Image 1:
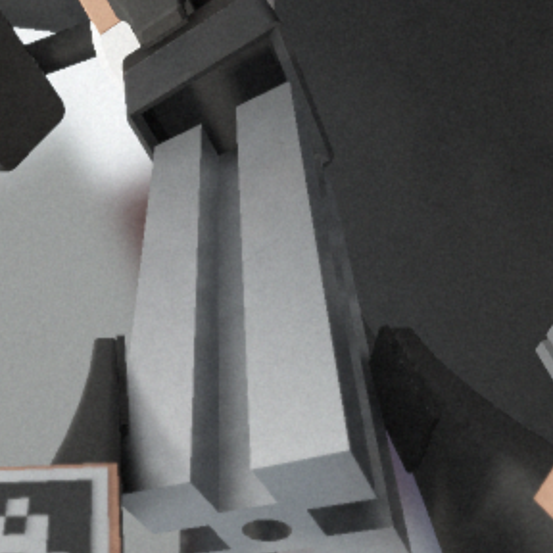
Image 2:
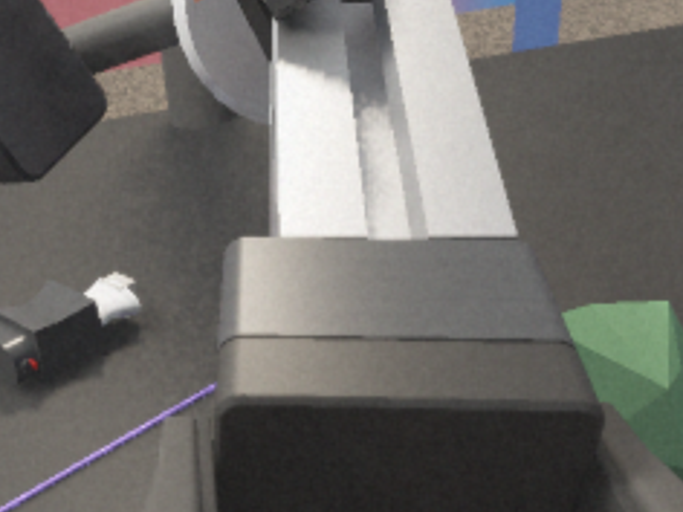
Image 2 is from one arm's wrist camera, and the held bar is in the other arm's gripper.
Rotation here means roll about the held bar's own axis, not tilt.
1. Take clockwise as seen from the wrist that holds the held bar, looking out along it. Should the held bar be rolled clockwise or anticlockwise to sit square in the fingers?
Clockwise
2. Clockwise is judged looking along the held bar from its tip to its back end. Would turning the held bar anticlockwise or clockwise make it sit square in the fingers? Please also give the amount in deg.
Anticlockwise, 30 deg
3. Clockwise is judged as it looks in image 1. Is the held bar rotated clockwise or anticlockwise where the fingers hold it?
Anticlockwise
